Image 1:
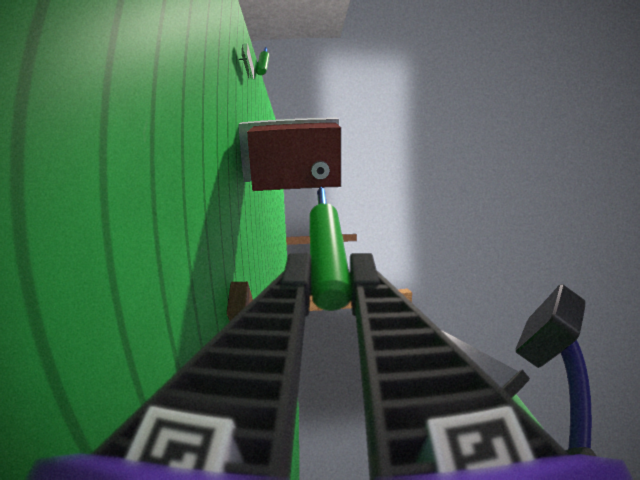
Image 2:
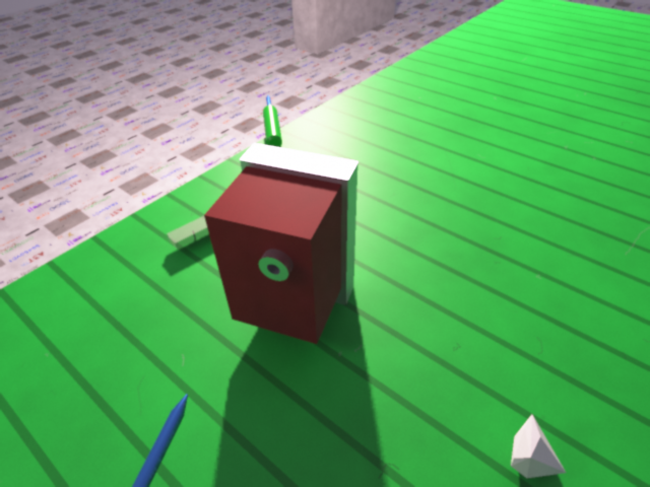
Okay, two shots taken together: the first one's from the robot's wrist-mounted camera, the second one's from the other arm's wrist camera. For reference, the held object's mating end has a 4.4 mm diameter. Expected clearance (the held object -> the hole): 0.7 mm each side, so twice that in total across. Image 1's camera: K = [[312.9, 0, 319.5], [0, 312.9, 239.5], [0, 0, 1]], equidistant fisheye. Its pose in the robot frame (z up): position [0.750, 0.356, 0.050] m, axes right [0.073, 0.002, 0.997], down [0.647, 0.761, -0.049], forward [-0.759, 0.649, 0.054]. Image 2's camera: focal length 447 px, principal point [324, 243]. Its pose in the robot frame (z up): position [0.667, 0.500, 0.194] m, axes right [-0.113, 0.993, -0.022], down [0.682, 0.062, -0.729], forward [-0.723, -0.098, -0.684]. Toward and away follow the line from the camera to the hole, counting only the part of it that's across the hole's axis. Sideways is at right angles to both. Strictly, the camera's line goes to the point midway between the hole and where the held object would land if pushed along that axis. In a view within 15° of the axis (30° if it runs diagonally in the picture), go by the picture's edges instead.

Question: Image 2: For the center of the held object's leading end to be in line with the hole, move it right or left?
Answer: right
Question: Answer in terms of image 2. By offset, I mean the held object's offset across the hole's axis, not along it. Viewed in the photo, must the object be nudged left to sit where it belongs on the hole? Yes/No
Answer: No
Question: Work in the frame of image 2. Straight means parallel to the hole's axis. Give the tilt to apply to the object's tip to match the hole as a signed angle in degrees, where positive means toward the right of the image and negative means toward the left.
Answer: +5°
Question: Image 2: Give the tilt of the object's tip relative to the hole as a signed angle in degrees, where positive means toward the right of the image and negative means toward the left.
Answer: -5°
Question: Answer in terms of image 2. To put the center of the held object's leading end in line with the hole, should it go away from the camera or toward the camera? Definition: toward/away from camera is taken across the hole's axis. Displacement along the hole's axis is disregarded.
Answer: toward
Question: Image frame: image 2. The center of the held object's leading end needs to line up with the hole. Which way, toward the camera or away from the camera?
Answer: toward
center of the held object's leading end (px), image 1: [320, 187]
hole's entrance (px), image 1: [320, 170]
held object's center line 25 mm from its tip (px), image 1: [322, 207]
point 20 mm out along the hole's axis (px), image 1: [322, 178]
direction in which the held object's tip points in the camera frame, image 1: [-0.04, -0.53, 0.85]
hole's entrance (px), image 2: [273, 269]
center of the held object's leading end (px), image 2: [187, 394]
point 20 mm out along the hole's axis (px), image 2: [250, 306]
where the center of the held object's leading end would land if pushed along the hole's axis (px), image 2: [262, 273]
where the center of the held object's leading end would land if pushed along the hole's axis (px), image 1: [314, 164]
